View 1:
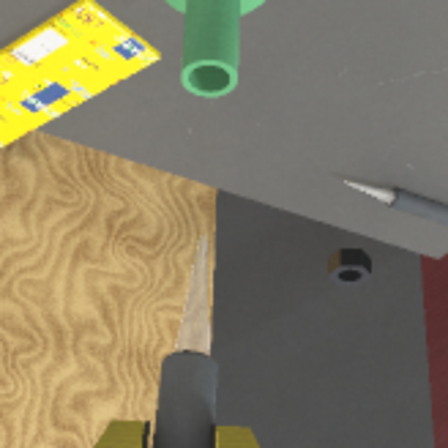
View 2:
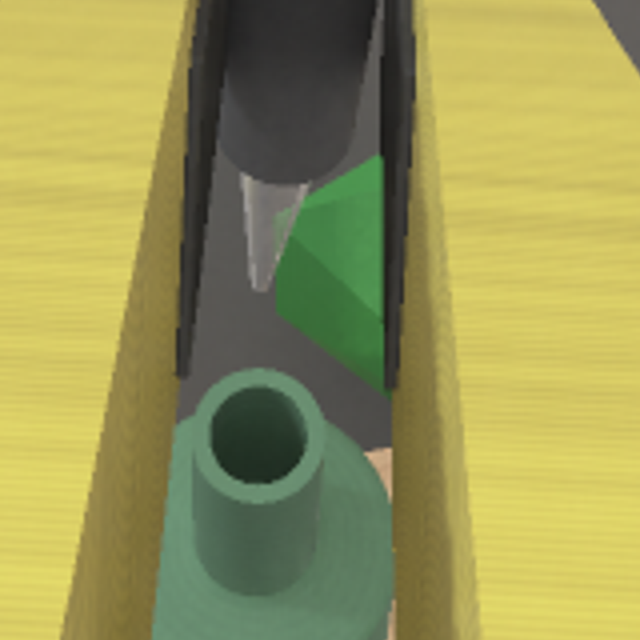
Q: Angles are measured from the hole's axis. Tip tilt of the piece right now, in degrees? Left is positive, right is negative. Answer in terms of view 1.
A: -3°
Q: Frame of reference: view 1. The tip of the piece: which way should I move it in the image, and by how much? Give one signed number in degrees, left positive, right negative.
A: 3°
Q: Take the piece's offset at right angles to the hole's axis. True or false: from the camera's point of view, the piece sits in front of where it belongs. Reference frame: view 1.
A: True
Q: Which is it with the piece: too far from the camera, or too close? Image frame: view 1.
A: Too close to the camera, 3 mm.
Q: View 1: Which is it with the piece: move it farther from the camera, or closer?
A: Move it farther from the camera, 3 mm.
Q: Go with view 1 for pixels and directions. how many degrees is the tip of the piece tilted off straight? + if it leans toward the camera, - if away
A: +3°
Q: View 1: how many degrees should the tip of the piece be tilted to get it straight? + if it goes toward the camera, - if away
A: -3°
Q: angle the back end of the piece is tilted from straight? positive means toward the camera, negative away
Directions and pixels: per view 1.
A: -3°
